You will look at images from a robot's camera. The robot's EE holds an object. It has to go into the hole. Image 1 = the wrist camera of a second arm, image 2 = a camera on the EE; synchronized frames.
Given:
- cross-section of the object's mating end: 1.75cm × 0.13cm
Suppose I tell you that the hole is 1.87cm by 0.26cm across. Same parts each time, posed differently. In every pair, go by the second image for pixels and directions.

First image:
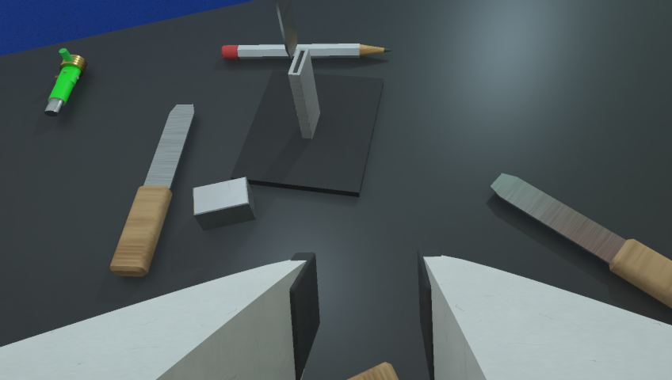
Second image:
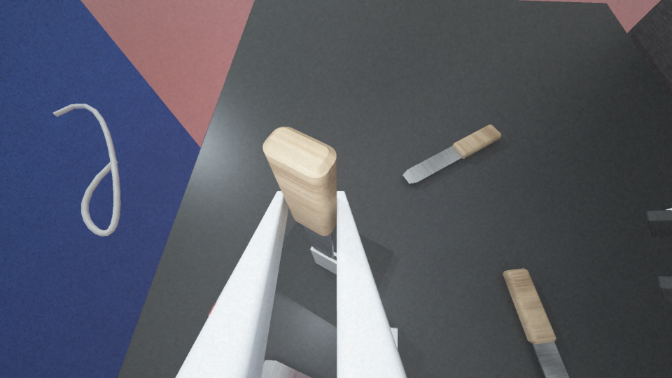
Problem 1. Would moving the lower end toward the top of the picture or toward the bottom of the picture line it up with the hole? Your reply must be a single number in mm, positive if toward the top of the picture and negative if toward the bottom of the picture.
+1.5
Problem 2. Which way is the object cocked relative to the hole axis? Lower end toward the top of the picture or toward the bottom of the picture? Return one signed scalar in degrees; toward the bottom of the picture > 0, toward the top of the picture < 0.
0
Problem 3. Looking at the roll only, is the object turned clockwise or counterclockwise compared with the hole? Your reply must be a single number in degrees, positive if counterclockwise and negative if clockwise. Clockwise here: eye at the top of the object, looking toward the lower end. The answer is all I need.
-1
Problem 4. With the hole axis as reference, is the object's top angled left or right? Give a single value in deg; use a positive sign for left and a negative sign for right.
0
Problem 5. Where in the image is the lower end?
(322, 253)
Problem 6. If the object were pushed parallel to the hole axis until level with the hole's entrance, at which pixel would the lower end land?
(323, 254)

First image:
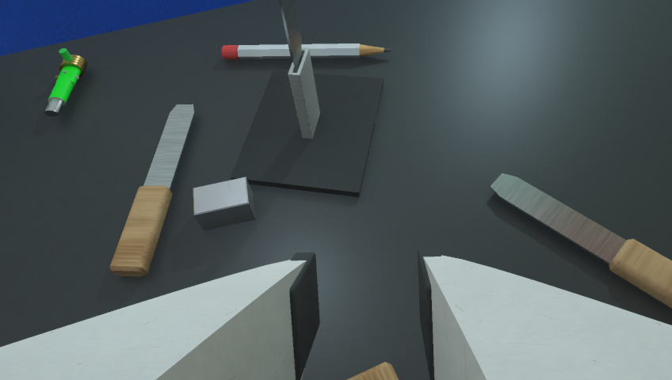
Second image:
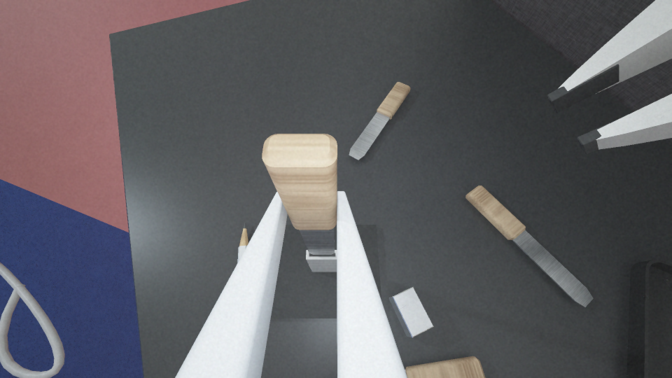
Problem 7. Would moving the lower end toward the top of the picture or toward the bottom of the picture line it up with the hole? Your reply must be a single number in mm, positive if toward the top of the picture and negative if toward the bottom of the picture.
0.0
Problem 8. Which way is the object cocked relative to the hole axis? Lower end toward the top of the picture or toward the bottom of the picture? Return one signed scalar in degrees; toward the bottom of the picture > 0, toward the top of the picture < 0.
0
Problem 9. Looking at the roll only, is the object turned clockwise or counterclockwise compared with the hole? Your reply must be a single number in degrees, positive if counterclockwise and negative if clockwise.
0
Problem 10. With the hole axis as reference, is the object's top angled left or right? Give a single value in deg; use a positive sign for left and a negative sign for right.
0
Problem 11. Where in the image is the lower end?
(322, 254)
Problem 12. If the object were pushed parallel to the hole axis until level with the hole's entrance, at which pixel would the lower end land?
(322, 254)

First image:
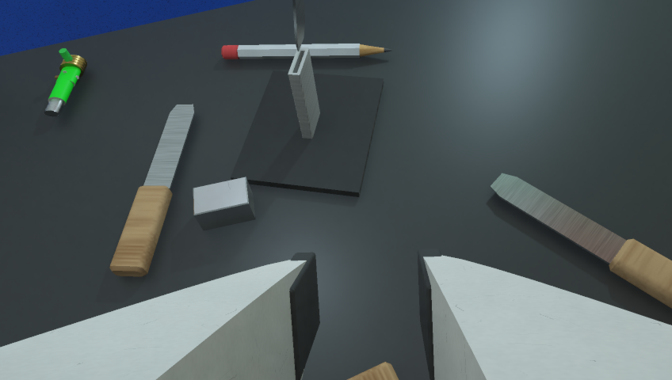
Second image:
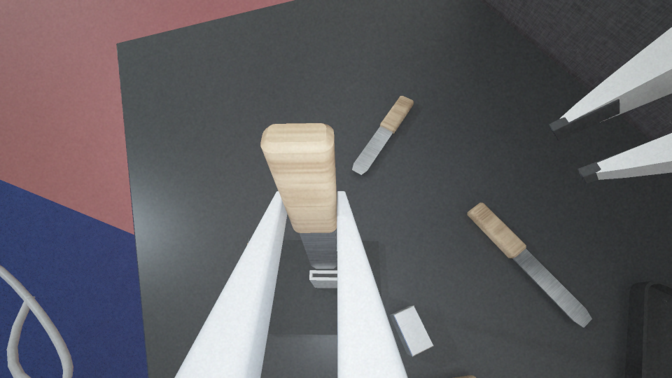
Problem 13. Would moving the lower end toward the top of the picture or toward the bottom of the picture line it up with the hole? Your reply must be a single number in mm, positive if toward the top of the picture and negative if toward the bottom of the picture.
-3.1
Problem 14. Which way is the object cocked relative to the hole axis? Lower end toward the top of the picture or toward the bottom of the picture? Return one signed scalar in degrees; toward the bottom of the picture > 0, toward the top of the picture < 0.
+6
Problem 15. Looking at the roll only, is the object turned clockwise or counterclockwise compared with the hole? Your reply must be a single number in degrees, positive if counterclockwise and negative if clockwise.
+1
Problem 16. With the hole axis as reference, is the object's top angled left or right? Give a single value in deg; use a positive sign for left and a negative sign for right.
+1
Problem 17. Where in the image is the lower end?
(325, 268)
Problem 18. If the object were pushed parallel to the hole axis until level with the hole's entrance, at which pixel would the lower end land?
(325, 270)

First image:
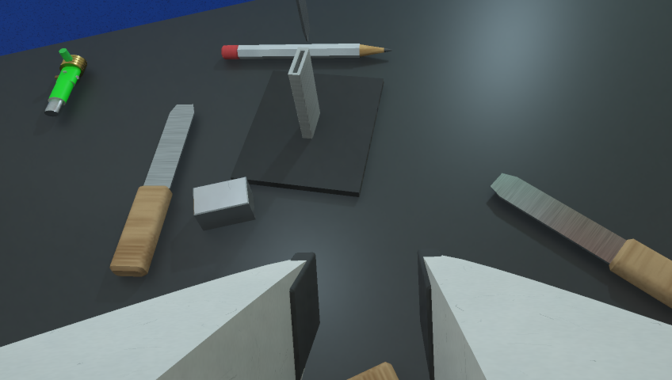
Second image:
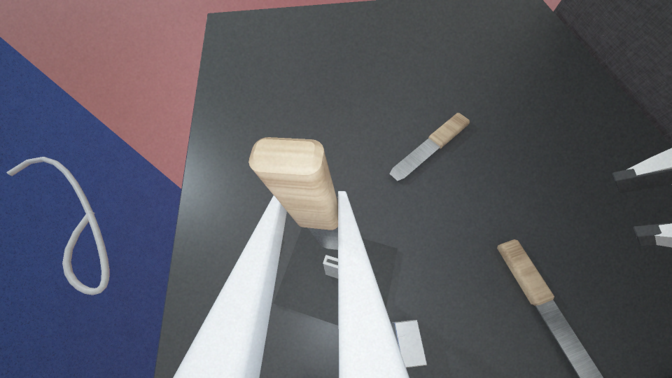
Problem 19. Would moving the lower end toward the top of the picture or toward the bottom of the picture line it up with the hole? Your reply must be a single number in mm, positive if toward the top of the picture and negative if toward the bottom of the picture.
-7.6
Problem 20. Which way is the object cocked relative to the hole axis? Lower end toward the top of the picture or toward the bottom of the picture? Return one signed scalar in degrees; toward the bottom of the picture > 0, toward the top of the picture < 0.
-2
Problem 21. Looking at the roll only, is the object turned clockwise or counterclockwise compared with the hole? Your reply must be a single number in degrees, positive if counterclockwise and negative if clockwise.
+9
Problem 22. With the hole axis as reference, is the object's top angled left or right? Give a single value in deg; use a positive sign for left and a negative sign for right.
+6
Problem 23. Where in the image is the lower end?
(335, 249)
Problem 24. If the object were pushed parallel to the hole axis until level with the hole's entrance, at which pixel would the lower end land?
(335, 253)

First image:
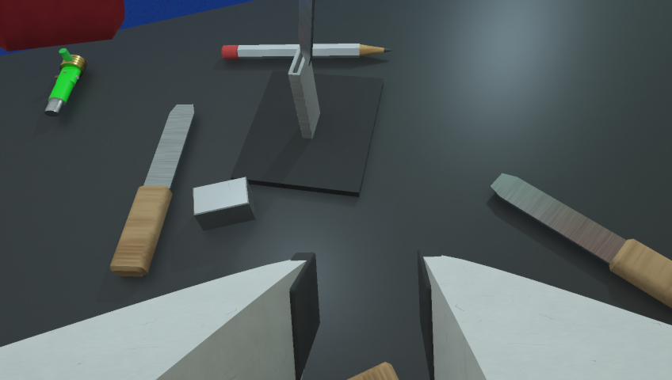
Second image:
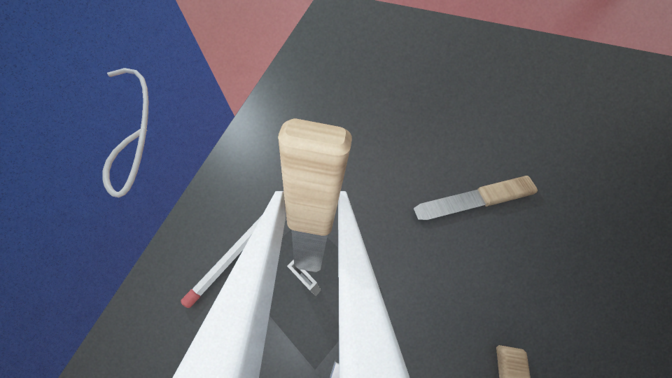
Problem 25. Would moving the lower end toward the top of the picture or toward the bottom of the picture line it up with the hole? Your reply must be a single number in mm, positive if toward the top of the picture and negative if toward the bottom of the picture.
-2.3
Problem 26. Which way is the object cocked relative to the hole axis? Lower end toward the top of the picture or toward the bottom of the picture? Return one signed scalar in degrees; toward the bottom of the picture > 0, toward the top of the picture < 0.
+7
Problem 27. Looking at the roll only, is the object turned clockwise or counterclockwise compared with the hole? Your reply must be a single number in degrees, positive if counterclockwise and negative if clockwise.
+35
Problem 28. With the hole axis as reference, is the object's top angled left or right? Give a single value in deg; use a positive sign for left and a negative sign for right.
-7
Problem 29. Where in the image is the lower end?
(307, 270)
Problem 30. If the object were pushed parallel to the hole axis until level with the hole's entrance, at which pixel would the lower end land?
(307, 270)

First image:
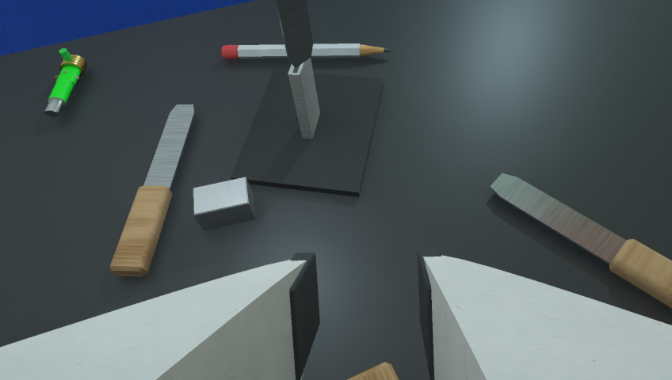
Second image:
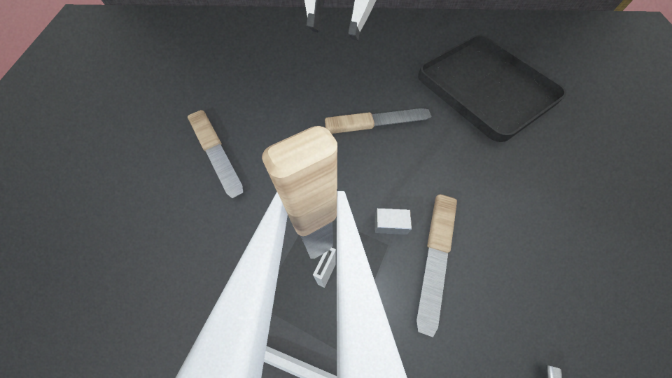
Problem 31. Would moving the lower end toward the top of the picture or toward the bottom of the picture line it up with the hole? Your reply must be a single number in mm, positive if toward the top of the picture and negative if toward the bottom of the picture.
-5.3
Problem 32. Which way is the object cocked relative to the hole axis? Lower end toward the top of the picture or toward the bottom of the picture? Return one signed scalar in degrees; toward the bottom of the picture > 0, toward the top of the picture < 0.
0
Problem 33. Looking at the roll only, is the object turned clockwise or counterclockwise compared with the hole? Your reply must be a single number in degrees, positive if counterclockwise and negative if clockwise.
-34
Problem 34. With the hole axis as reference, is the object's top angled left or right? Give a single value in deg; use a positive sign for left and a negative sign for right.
0
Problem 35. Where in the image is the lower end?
(322, 253)
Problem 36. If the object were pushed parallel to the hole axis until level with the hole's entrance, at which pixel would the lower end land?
(322, 254)
